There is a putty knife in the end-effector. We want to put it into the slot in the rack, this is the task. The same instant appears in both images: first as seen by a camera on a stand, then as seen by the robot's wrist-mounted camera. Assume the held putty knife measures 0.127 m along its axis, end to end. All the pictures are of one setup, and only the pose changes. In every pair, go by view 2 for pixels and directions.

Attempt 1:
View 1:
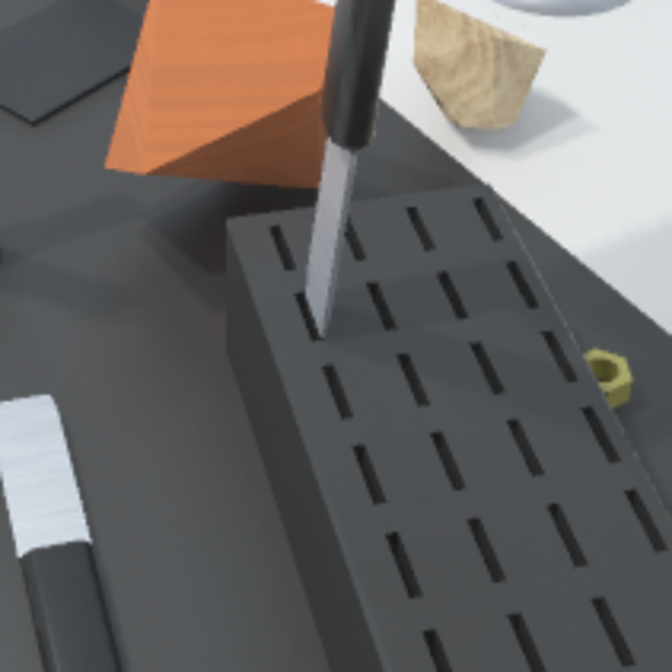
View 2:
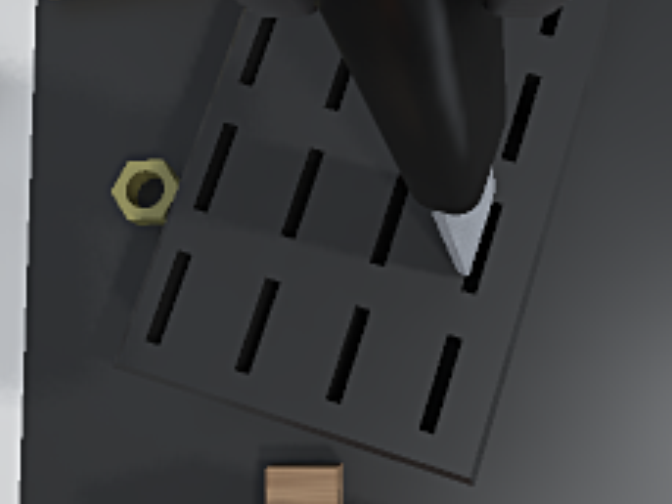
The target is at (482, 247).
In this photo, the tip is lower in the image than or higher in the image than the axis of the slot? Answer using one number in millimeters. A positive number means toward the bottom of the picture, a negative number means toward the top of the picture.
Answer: -2

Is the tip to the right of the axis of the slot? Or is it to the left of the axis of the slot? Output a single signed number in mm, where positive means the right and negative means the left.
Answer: -1

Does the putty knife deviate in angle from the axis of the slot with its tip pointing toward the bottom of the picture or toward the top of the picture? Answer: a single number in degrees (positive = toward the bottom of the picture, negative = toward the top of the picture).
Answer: 1.8

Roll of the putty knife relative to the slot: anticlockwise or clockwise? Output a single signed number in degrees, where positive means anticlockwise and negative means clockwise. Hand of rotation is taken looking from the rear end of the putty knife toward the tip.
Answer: -0.7
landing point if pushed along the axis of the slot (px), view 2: (478, 238)

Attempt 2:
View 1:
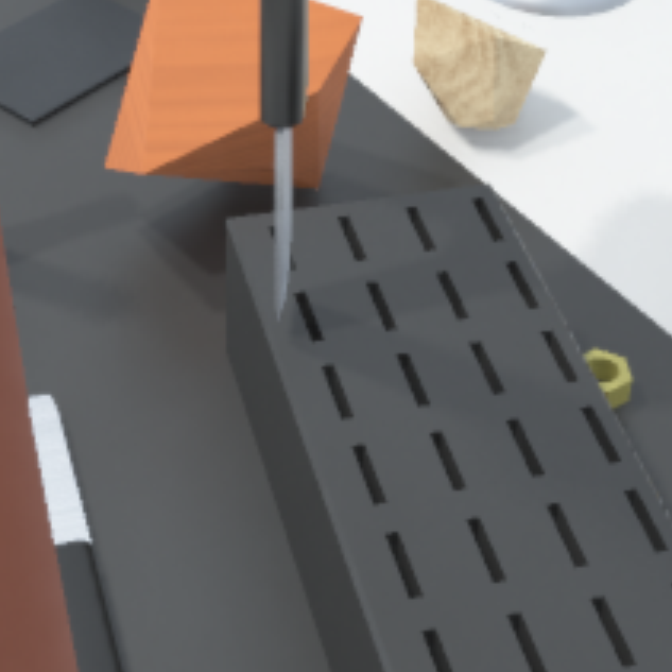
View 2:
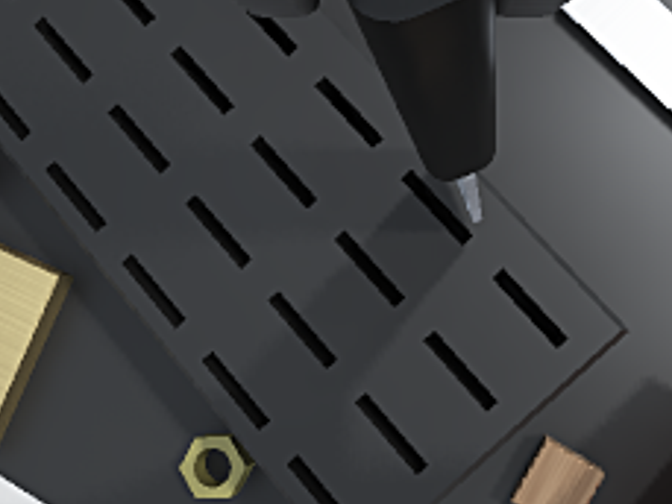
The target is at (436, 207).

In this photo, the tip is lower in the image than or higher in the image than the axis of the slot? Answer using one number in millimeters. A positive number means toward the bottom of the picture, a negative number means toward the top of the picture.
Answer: -4

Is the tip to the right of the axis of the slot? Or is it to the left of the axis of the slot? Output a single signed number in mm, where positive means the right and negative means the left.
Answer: 6

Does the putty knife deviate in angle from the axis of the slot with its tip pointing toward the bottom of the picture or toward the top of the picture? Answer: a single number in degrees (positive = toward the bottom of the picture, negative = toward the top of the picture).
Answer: -0.6

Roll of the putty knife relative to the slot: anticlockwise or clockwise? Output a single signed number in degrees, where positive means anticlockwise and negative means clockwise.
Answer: -20.4
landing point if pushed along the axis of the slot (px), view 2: (463, 189)
